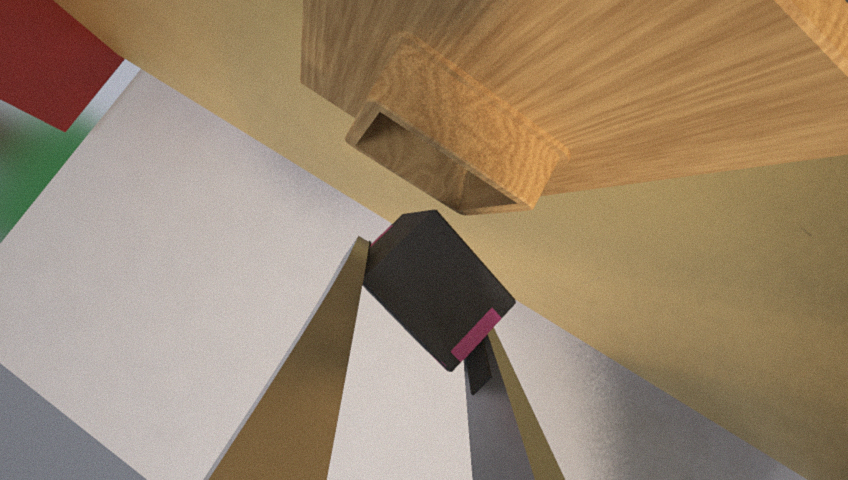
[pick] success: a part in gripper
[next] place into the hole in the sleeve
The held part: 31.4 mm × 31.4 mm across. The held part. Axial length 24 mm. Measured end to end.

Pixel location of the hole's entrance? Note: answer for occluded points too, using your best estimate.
(426, 171)
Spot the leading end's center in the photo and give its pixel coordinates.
(455, 252)
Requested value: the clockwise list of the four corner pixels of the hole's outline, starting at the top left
(379, 111), (517, 203), (457, 210), (355, 145)
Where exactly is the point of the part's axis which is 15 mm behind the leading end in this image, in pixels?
(417, 290)
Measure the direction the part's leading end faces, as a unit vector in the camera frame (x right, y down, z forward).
[0.70, -0.69, 0.18]
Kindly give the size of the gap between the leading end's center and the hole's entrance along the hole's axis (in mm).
12.1
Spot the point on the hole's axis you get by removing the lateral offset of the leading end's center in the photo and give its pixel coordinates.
(402, 213)
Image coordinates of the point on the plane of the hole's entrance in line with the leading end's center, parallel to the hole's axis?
(475, 214)
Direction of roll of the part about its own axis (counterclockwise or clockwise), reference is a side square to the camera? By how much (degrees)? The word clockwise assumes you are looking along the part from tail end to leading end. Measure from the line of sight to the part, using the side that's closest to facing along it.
17° clockwise
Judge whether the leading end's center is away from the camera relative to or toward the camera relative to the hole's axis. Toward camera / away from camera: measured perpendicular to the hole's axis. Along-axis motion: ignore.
away
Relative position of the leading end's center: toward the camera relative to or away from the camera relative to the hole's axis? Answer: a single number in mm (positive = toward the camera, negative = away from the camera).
-15.5
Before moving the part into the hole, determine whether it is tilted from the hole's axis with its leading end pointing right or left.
right
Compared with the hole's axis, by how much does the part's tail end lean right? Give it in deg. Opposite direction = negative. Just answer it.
-17
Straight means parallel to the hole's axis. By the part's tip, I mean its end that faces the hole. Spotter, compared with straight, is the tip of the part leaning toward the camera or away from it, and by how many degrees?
Away from the camera, 4°
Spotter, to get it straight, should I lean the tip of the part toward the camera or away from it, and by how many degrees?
Toward the camera, 4°
